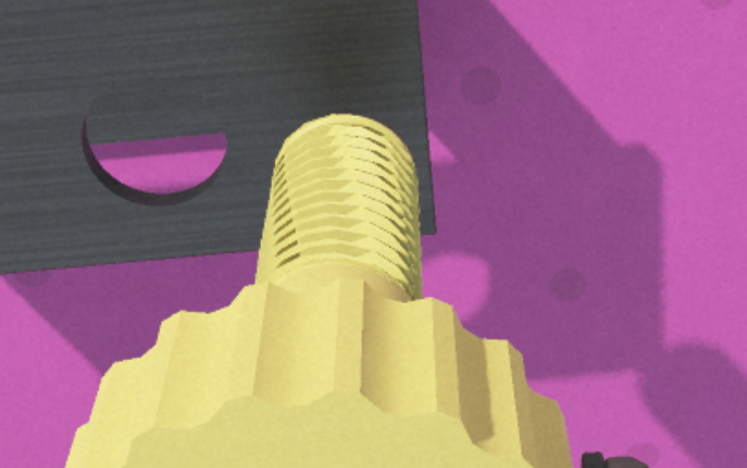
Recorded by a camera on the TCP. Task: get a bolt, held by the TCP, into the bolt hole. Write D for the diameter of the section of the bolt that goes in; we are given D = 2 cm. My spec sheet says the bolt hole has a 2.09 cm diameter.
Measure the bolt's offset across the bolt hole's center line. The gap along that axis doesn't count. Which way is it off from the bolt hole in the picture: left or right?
Right

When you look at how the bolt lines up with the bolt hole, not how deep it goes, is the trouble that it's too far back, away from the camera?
No

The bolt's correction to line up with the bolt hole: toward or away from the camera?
Away
